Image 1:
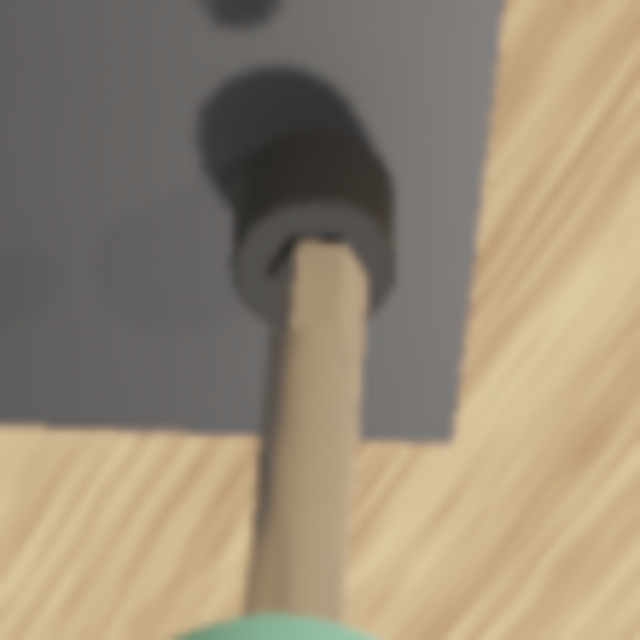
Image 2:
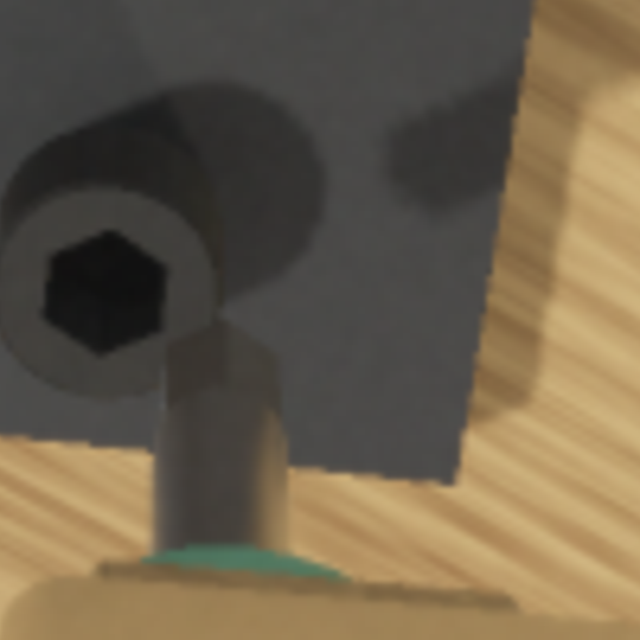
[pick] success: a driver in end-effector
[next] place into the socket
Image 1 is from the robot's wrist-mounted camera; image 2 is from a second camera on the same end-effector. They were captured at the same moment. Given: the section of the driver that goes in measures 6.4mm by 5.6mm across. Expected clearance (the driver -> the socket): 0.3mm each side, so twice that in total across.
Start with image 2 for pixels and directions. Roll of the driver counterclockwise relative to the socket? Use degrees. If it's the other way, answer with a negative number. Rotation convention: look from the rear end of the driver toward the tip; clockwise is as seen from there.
1
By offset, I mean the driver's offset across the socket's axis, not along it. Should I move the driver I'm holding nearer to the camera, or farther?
I should move it nearer.
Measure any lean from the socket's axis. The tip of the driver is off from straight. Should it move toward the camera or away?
toward
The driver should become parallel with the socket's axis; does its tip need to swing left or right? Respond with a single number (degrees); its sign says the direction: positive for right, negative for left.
0
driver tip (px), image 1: (321, 273)
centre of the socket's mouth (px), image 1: (313, 271)
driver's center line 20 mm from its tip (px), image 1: (305, 461)
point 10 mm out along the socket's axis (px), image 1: (311, 356)
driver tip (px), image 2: (219, 376)
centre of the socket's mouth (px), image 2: (105, 293)
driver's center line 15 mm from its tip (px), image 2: (220, 491)
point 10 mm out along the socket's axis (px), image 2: (99, 368)
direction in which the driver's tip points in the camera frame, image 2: [-0.01, -0.42, 0.91]
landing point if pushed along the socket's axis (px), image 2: (220, 312)
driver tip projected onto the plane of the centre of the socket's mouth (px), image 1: (322, 201)
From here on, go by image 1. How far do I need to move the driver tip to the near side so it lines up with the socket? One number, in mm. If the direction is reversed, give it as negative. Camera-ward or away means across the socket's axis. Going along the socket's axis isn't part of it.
-6
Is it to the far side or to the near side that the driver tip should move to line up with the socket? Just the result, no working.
far side
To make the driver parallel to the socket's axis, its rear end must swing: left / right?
right
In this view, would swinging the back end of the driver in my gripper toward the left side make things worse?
Yes
